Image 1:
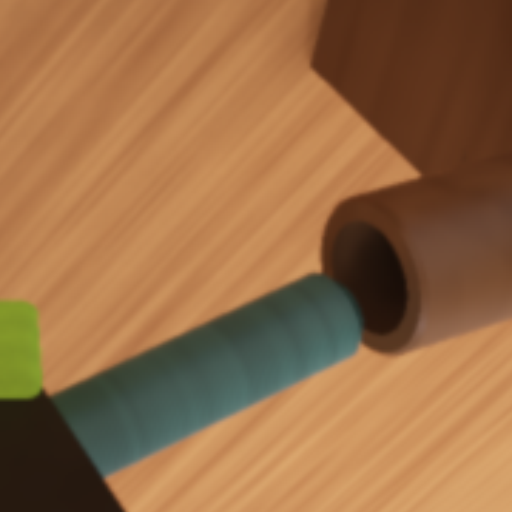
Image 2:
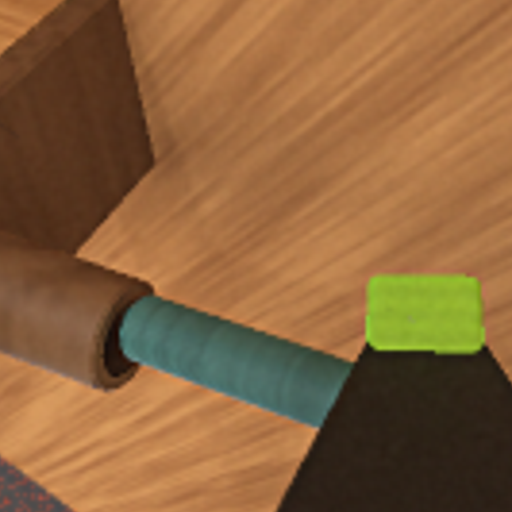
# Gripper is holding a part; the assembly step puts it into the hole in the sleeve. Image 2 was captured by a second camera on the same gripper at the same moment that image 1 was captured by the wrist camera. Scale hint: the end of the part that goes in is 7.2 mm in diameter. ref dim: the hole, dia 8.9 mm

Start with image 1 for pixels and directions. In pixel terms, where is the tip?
(341, 309)
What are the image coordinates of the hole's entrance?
(368, 278)
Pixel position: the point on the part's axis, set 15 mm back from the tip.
(175, 389)
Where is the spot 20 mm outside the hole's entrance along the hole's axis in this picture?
(133, 349)
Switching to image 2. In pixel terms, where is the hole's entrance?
(128, 337)
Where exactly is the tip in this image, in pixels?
(136, 325)
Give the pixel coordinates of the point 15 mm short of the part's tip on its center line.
(256, 367)
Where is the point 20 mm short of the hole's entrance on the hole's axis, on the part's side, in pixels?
(296, 397)
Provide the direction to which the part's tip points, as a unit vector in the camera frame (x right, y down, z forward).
[-0.89, -0.27, 0.37]
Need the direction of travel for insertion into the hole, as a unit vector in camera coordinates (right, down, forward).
[-0.92, -0.30, 0.24]
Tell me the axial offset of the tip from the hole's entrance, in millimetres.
1.6
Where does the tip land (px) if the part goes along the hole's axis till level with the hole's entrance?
(123, 320)
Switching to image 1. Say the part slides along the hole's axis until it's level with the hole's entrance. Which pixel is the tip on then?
(358, 304)
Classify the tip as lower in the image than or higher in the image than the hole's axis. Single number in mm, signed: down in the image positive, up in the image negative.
+1.7
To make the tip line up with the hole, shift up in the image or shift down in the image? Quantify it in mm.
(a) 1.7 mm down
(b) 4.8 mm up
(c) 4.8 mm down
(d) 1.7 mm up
d
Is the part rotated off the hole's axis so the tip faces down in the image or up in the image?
Up
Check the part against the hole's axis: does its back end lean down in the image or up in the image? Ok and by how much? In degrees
8 degrees down
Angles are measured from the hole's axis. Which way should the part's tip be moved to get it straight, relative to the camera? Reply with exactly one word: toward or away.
away
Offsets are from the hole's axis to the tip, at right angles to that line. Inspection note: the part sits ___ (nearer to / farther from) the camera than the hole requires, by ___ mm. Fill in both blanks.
Farther from, 2.2 mm
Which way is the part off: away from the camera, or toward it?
away
